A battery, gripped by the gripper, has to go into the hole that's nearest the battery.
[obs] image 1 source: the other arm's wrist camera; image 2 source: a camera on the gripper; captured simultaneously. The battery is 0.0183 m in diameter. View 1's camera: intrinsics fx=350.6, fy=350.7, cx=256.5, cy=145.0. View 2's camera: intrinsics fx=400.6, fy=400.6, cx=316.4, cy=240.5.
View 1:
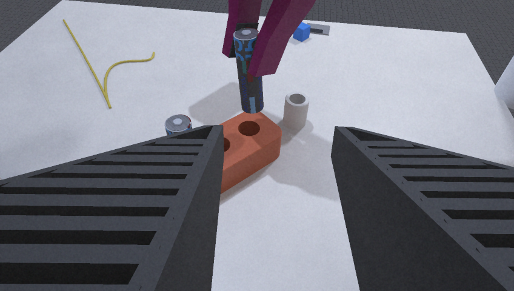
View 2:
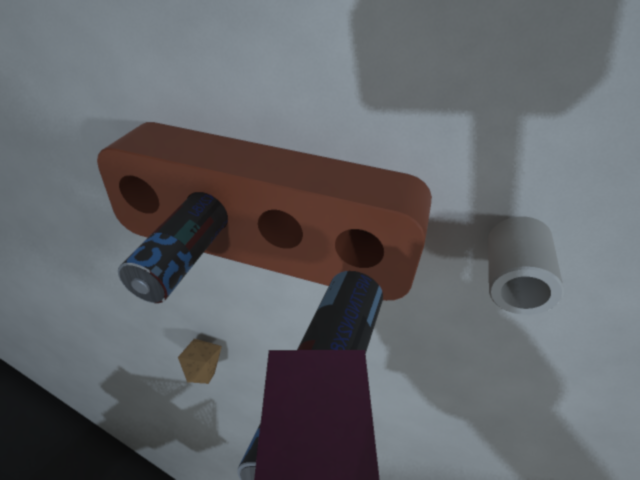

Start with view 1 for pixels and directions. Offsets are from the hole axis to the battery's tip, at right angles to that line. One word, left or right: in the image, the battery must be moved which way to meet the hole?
left

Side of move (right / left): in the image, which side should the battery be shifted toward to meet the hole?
Left

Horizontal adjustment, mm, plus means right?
-2.8 mm

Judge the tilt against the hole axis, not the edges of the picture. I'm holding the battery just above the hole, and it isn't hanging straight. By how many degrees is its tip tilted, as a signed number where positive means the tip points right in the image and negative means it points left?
5°

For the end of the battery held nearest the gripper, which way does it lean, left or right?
left

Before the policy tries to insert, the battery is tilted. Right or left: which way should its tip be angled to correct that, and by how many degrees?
Left, 5 degrees

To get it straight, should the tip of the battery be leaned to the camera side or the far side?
Lean it 2° to the far side.

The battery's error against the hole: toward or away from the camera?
Away
